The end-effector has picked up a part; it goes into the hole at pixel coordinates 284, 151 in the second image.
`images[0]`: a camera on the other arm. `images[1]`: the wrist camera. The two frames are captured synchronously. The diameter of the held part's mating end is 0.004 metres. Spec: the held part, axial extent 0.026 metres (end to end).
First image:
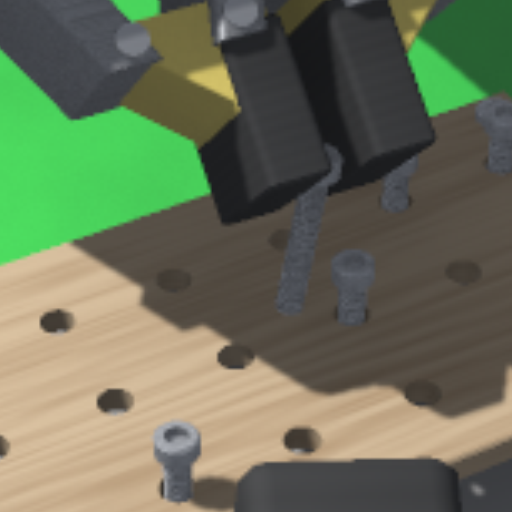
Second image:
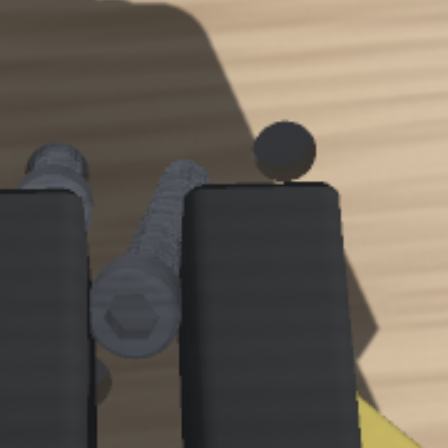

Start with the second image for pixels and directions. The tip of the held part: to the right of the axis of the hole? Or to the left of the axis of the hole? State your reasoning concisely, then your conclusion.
Tip at [186, 182], hole at [284, 151]
Gap along the axis ≈ 6.0 mm
Pushed straight in, it lands at [183, 158]
Its miss has a component of 100.4 px to the left
Scale that way ≈ 12.0 px/mm
Offset = 100.4 / 12.0 = 8.4 mm
Answer: Left
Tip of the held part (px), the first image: [288, 307]
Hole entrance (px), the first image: [235, 356]
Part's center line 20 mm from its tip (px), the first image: [312, 192]
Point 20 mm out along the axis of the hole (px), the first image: [234, 250]
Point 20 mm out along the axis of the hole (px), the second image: [313, 237]
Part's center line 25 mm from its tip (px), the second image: [134, 308]
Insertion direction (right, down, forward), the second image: [0.00, -0.24, 0.97]
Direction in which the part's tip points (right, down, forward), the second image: [0.17, -0.25, 0.95]
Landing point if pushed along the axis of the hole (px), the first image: [288, 338]

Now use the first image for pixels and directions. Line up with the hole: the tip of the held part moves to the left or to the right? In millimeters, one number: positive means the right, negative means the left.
-7.5

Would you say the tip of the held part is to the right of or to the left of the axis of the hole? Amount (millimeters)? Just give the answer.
Right, 7.5 mm

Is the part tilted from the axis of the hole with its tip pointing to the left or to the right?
Left

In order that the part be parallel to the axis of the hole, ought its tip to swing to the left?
No
